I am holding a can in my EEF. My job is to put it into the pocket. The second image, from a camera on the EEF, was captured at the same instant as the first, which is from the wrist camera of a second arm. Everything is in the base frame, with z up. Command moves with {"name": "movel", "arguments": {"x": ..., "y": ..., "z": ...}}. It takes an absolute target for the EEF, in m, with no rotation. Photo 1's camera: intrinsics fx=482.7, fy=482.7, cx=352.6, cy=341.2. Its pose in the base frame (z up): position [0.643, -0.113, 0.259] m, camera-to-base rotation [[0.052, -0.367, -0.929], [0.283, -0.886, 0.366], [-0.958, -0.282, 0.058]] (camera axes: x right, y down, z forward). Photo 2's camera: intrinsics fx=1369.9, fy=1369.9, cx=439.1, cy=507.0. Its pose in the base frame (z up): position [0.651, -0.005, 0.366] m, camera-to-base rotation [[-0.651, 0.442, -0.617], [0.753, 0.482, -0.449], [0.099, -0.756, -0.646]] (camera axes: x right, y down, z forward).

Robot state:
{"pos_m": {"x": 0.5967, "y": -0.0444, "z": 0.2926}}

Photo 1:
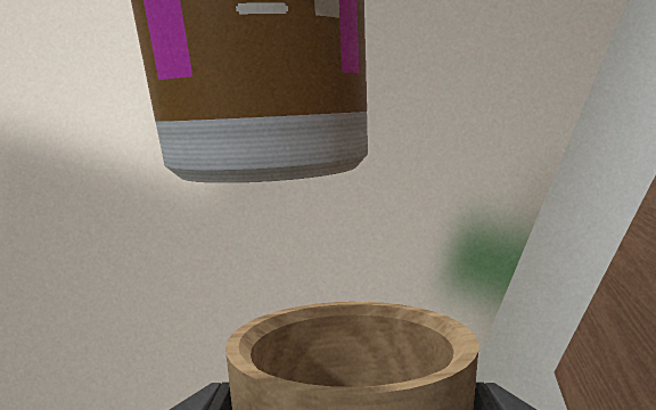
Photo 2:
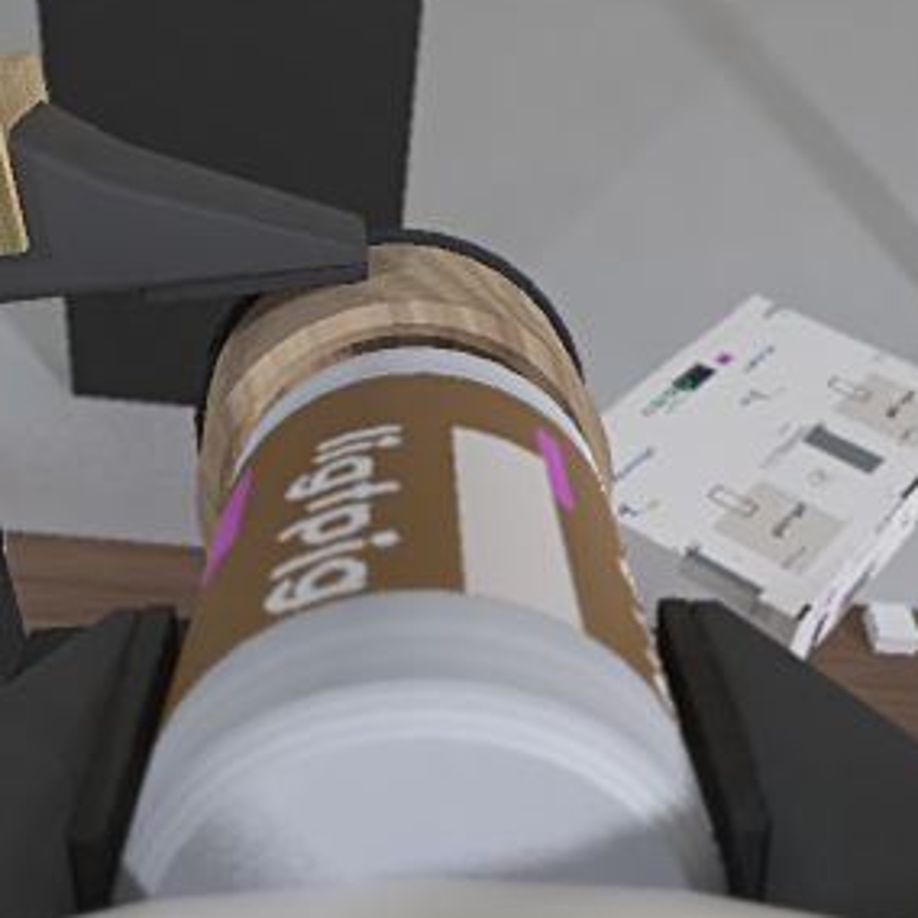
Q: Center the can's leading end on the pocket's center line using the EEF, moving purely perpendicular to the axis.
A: {"name": "movel", "arguments": {"x": 0.5972, "y": -0.0402, "z": 0.2797}}
